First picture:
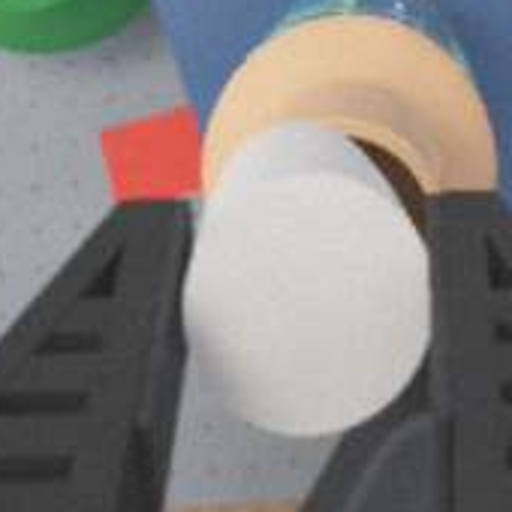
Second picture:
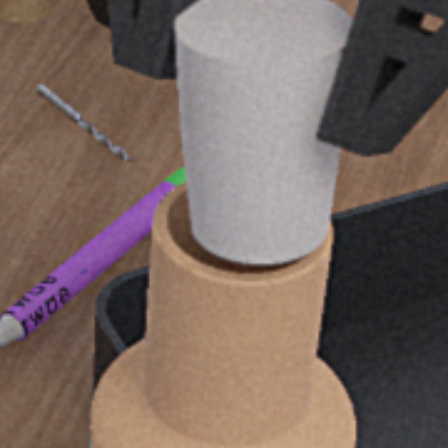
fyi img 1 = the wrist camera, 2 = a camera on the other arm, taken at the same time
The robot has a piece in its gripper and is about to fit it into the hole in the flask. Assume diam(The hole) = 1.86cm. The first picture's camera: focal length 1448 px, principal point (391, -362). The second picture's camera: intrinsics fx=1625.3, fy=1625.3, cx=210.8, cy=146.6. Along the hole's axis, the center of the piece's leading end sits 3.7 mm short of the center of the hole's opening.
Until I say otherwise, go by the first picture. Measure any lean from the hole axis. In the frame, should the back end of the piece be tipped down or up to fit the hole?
up
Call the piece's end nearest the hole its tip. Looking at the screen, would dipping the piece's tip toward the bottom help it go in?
Yes
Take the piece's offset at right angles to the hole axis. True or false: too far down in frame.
False
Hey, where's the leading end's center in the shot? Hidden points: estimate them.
(297, 208)
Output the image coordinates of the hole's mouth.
(338, 234)
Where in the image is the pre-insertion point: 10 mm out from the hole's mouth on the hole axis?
(334, 261)
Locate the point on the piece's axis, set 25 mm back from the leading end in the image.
(309, 298)
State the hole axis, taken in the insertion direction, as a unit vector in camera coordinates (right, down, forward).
[0.00, 0.16, 0.99]
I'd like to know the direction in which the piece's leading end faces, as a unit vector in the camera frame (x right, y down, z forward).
[-0.10, 0.11, 0.99]
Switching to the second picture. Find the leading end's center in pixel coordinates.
(259, 225)
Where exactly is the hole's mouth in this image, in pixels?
(243, 223)
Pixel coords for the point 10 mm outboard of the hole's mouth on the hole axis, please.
(249, 157)
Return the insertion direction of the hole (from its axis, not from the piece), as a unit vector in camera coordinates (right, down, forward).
[-0.07, 0.81, 0.59]
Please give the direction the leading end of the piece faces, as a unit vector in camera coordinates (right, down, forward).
[0.00, 0.86, 0.51]
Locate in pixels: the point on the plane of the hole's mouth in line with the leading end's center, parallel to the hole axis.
(257, 249)
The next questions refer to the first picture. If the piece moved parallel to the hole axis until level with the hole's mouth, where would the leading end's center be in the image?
(300, 199)
